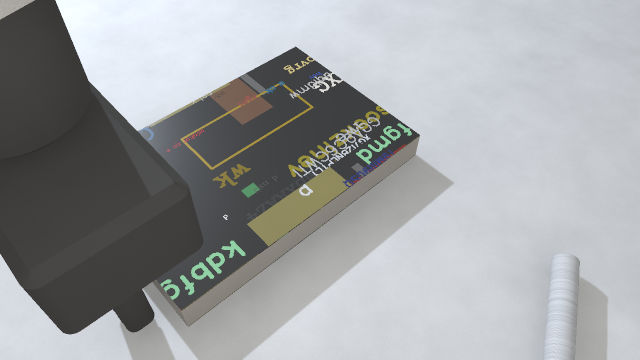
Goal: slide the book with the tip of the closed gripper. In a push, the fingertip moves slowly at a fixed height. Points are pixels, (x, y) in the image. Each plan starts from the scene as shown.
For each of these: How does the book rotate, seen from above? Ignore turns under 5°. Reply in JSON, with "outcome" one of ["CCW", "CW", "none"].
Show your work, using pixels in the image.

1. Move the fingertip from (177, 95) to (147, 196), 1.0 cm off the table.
Center of mass: (251, 161)
Looking along the push, its line passes 6.6 cm right of the center of mass.
Pushing on the right turns it counterclockwise.
Answer: {"outcome": "CCW"}

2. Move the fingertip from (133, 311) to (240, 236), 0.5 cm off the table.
Center of mass: (251, 161)
Looking along the push, its line passes 4.1 cm right of the center of mass.
Pushing on the right turns it counterclockwise.
Answer: {"outcome": "CCW"}

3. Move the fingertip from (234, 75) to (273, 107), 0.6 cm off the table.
Center of mass: (251, 161)
Looking along the push, its line passes 5.0 cm left of the center of mass.
Pushing on the left turns it clockwise.
Answer: {"outcome": "CW"}

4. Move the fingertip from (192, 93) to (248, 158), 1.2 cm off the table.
Center of mass: (251, 161)
Looking along the push, its line passes 0.1 cm right of the center of mass.
That leaves almost no lever to turn it.
Answer: {"outcome": "none"}

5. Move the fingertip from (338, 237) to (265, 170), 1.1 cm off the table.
Center of mass: (251, 161)
Looking along the push, its line passes 0.3 cm right of the center of mass.
That leaves almost no lever to turn it.
Answer: {"outcome": "none"}

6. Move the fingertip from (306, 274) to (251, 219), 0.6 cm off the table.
Center of mass: (251, 161)
Looking along the push, its line passes 2.9 cm left of the center of mass.
Pushing on the left turns it clockwise.
Answer: {"outcome": "CW"}

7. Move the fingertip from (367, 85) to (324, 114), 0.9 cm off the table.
Center of mass: (251, 161)
The line of the push goes through the center of mass.
That leaves almost no lever to turn it.
Answer: {"outcome": "none"}

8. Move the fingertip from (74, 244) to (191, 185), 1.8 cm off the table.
Center of mass: (251, 161)
The line of the push goes through the center of mass.
That leaves almost no lever to turn it.
Answer: {"outcome": "none"}
